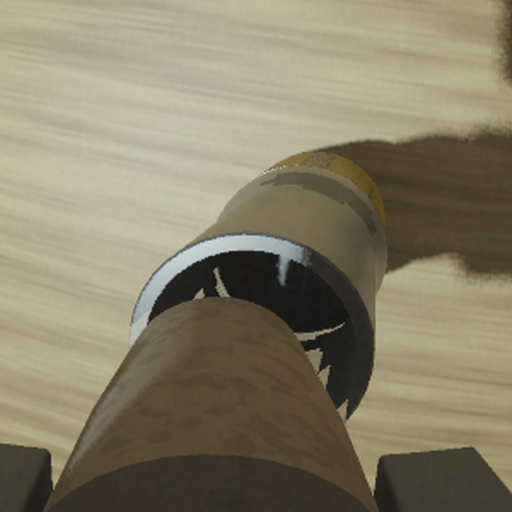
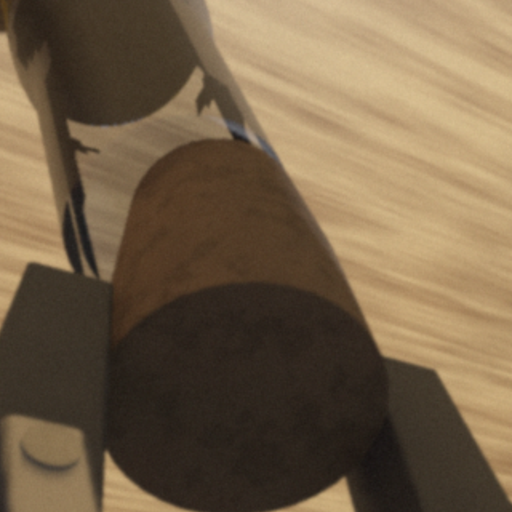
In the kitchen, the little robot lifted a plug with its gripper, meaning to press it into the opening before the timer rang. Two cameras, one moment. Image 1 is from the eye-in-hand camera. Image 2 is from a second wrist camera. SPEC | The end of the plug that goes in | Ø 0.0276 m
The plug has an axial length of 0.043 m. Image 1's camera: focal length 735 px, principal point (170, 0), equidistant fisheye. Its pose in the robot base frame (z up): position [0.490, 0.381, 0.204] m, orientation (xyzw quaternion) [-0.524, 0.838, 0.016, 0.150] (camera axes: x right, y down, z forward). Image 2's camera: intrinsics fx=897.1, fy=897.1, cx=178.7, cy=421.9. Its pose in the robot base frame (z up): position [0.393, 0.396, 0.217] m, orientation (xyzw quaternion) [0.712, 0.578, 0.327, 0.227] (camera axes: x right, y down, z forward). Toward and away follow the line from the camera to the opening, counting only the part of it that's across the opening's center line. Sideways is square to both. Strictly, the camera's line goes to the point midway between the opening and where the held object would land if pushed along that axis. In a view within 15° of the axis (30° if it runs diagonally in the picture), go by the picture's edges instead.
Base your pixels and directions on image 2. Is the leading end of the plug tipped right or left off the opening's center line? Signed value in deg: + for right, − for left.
6.6
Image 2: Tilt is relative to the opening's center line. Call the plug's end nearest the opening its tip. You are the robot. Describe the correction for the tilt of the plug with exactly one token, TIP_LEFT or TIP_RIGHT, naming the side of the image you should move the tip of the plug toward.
TIP_LEFT
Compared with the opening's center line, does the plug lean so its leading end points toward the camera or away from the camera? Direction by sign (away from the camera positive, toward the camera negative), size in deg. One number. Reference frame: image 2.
10.3
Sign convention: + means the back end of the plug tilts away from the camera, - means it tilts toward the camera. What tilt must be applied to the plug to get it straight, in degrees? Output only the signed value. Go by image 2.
+10.3
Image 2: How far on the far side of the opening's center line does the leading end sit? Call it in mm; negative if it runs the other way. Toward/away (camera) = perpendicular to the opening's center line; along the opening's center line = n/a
-0.4
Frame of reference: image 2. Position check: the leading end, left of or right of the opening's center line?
right
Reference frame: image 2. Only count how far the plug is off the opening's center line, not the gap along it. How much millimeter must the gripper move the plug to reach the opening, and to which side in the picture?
4.7 mm to the left
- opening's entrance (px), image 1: (247, 352)
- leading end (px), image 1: (217, 379)
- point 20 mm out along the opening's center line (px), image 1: (215, 412)
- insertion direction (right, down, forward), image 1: [0.27, 0.13, 0.95]
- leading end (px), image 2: (214, 221)
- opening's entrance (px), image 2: (179, 226)
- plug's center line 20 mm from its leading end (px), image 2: (225, 296)
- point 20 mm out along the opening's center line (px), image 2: (212, 315)
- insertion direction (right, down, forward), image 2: [-0.20, -0.70, 0.68]
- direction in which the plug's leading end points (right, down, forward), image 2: [-0.03, -0.62, 0.78]
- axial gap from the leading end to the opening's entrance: 2.6 mm
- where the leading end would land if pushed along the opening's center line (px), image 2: (210, 211)
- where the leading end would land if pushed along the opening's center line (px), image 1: (221, 372)
